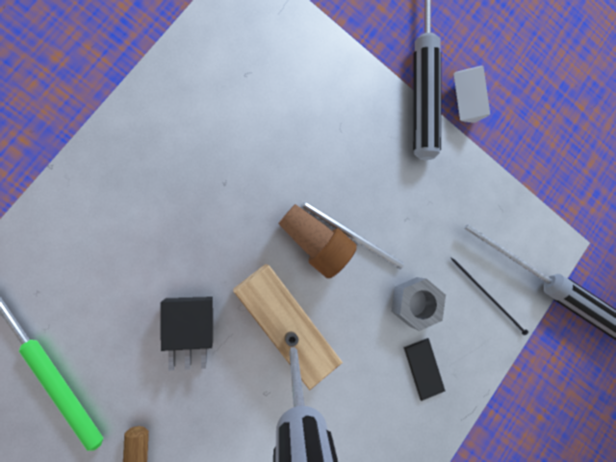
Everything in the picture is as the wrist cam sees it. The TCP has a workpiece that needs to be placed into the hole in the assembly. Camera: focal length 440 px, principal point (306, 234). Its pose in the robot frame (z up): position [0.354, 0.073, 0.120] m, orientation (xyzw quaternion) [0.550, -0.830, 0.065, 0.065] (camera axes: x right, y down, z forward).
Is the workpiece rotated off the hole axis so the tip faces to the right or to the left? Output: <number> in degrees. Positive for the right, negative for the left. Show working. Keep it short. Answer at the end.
Tip at (293, 350)
50 mm back along its center line: (298, 403)
If it were straight, that would be at (316, 385)
The difference has a component of 17.3 px to the left
At about 3.07 px/mm, that's 17.3 / 3.07 = 5.6 mm
Its tail end leans asin(5.6 / 50) = 6° that way, so its tip points to the right
Answer: +6
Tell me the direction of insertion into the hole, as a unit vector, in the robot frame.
[0.00, 0.00, -1.00]
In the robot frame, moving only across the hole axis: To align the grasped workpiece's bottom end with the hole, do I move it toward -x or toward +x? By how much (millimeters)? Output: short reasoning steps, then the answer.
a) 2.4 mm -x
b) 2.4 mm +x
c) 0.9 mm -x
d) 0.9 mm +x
Move to the right ≈ 3.7 mm, along [-0.39, -0.92, 0.00]
Move toward the bottom of the picture ≈ 1.0 mm, along [-0.92, 0.39, 0.00]
x: 3.7 × -0.39 + 1.0 × -0.92 = -2.4 mm
Answer: a
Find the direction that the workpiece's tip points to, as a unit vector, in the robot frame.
[0.06, -0.15, -0.99]
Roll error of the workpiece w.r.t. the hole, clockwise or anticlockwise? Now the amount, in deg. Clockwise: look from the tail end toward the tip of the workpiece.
Can't tell exactly from this view: probably between 4° clockwise and 29° anticlockwise. A closer look or another angle would help.
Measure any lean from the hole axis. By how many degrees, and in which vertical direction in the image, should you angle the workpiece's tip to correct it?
6° down
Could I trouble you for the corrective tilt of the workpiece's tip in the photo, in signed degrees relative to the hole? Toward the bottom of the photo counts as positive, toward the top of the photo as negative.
+6°
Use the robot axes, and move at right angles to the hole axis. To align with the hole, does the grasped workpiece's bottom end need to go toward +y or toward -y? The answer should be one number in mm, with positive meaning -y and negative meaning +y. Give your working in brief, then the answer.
Move to the right ≈ 3.7 mm, along [-0.39, -0.92, 0.00]
Move toward the bottom of the picture ≈ 1.0 mm, along [-0.92, 0.39, 0.00]
y: 3.7 × -0.92 + 1.0 × 0.39 = -3.0 mm
Answer: +3.0
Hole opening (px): (292, 339)
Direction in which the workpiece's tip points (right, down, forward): [-0.07, -0.07, 1.00]
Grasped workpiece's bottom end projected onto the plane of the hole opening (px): (284, 338)
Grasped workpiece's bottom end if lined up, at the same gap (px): (301, 352)
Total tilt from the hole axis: 9°
